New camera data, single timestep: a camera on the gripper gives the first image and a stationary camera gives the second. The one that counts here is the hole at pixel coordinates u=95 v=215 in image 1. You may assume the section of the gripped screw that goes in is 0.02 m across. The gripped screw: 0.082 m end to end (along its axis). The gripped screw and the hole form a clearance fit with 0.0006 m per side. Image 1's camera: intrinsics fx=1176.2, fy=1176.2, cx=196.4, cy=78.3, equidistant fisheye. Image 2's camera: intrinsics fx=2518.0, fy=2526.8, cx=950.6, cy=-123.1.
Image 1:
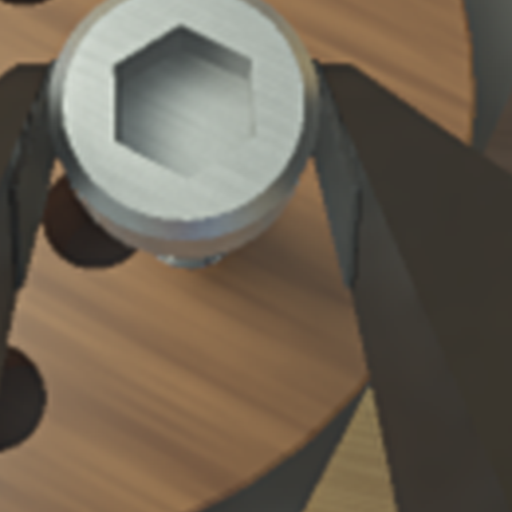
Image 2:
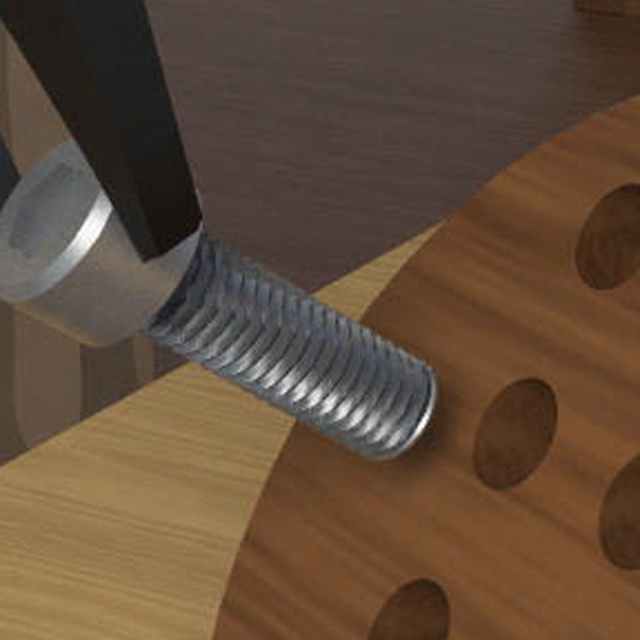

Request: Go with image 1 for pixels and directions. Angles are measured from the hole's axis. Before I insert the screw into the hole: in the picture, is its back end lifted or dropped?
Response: Dropped
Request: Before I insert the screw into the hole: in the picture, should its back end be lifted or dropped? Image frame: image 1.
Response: Lifted
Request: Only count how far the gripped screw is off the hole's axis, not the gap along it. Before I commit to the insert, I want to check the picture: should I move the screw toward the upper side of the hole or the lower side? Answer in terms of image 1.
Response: Move it toward the upper side in the picture.
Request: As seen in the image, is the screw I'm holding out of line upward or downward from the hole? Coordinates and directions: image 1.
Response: downward
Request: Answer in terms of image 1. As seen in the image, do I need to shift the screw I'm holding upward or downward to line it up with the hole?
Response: upward
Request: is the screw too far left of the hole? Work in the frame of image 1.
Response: no
